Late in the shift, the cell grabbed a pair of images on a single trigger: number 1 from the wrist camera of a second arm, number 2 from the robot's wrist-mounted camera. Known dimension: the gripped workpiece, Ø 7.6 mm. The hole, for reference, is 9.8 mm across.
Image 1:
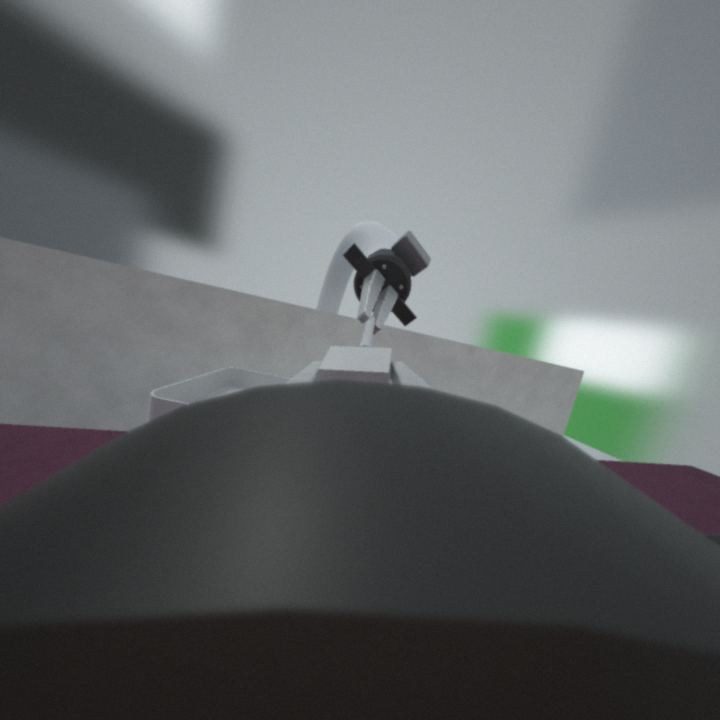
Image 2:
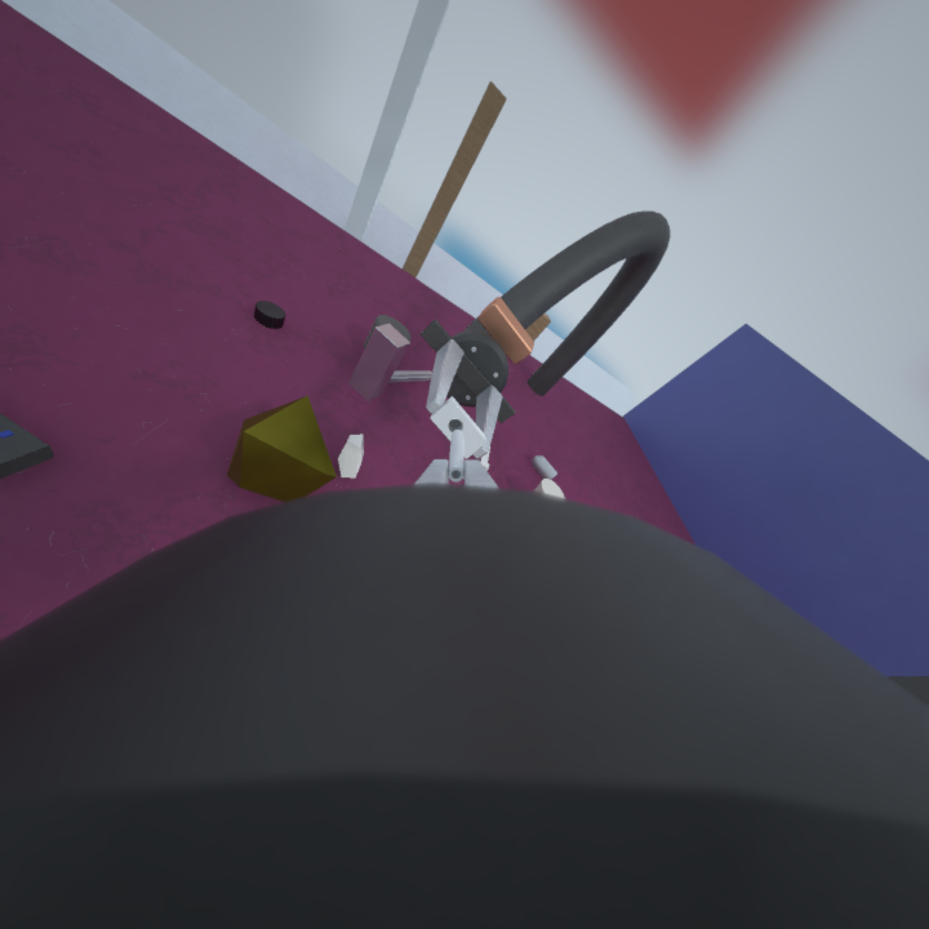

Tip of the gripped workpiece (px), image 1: (364, 349)
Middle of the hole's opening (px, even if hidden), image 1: (367, 360)
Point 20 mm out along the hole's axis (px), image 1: (370, 346)
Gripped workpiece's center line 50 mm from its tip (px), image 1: (369, 325)
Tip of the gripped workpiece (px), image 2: (457, 435)
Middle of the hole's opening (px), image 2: (455, 426)
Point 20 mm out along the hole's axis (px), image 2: (454, 431)
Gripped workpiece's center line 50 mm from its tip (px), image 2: (456, 462)
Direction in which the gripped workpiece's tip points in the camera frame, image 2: [-0.01, -0.36, 0.93]
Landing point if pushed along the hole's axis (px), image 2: (457, 430)
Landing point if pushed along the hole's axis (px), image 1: (361, 361)
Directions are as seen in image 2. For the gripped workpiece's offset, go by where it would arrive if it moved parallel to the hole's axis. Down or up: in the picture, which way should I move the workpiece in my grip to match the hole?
up
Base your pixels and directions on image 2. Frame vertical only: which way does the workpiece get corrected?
Toward the top
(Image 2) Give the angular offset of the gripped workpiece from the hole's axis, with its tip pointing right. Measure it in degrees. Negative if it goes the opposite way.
0
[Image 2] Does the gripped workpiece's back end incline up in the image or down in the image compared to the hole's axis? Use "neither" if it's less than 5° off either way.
neither
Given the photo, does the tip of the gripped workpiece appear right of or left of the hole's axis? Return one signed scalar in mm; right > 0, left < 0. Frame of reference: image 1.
-3.3
